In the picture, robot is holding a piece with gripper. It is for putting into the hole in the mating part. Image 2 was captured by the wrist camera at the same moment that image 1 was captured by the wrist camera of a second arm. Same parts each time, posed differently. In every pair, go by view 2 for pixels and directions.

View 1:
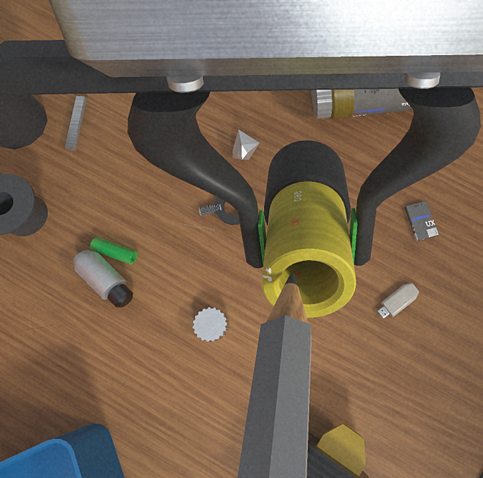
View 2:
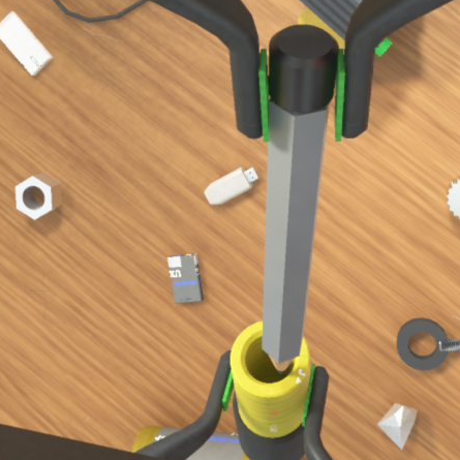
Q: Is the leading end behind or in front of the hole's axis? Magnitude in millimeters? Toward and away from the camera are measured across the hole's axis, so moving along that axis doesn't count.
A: In front, 4 mm
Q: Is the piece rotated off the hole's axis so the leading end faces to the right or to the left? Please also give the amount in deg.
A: Left, 3°

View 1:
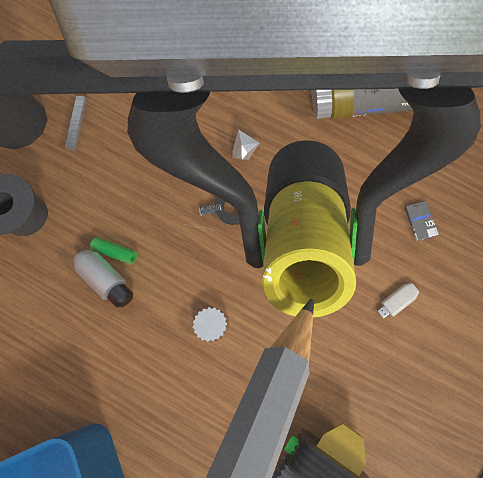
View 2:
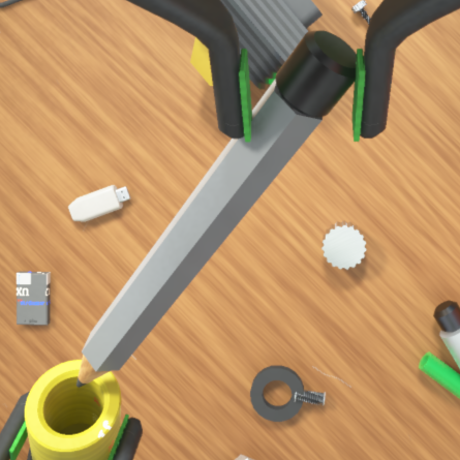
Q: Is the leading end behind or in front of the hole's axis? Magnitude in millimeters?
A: Behind, 4 mm
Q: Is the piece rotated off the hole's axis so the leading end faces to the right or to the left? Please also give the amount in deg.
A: Left, 22°

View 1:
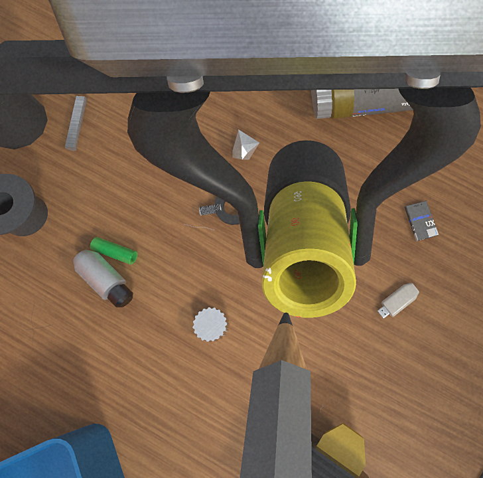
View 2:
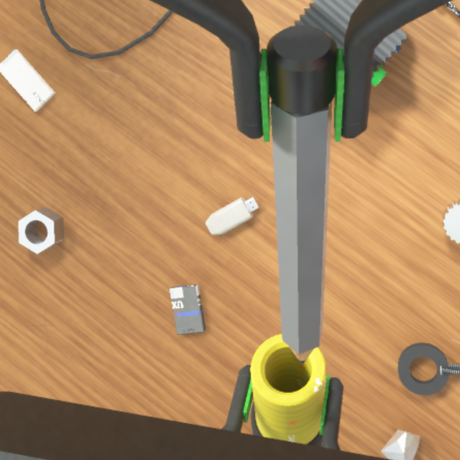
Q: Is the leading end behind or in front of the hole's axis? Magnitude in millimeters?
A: In front, 4 mm
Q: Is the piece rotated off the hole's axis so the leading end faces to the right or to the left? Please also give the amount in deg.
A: 0°

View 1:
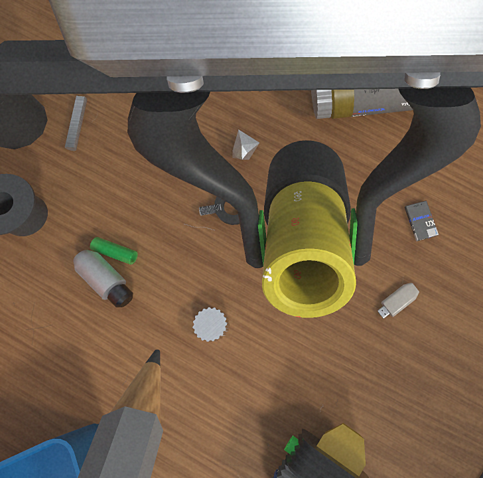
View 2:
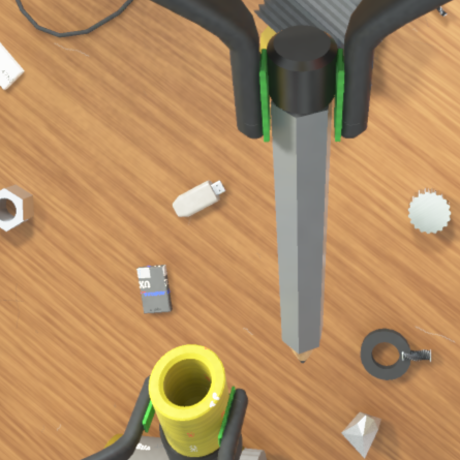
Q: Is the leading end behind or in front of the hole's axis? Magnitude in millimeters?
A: In front, 7 mm
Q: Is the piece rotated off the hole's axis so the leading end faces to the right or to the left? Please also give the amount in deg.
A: 0°

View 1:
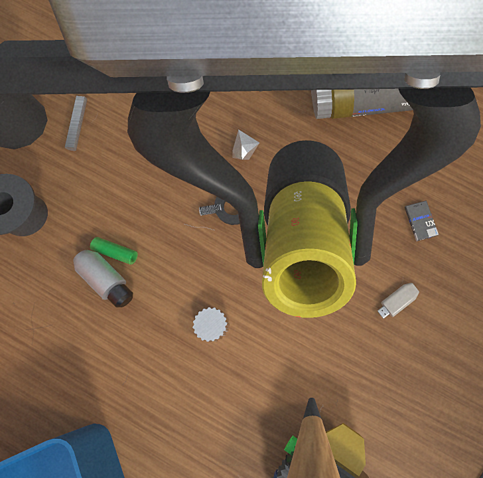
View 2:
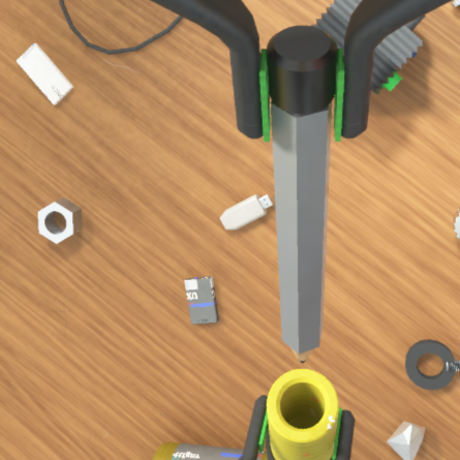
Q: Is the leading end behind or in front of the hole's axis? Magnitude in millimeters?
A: 0 mm
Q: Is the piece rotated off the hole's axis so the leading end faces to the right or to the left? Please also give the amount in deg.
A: 0°

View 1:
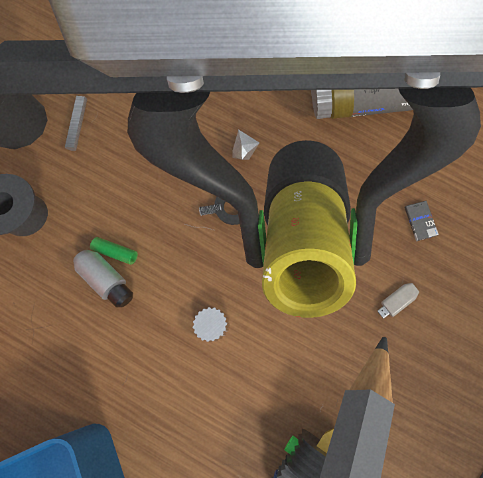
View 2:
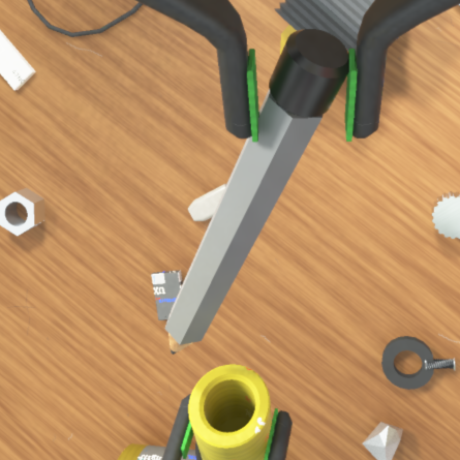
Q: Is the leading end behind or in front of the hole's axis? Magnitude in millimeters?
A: Behind, 13 mm
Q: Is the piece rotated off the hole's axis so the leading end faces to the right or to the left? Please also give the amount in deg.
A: Left, 19°
